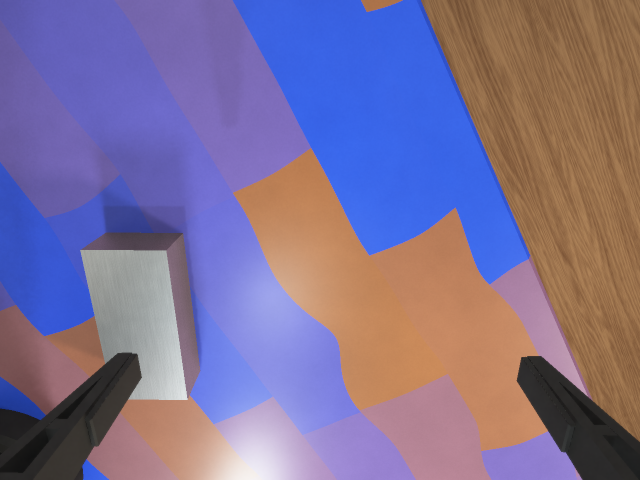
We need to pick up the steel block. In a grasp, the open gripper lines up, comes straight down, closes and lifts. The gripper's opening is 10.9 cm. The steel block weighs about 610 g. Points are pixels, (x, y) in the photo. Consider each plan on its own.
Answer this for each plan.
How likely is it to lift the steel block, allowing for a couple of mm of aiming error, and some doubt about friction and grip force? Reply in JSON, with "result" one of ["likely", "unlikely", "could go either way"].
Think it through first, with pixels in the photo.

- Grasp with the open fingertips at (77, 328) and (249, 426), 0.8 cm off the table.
Way in: clear.
The fingers overlap it by 1.5 cm from their tips.
They meet a corner or a slope.
That's too steep for friction to hold.
Answer: {"result": "unlikely"}

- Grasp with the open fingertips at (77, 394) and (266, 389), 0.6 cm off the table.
Way in: clear.
Between the pads: nothing. They close 0.5 cm to the side of it.
Answer: {"result": "unlikely"}

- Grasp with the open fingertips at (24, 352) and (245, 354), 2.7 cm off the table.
Way in: clear.
Between the pads: nothing. They close 0.3 cm short of it.
Answer: {"result": "unlikely"}
